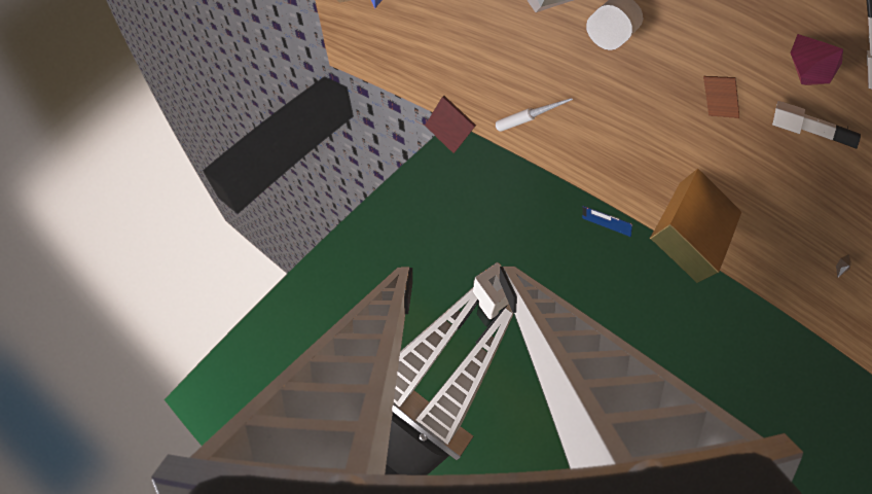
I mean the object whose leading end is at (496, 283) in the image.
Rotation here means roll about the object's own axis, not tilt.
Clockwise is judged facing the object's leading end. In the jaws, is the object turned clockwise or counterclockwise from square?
Clockwise
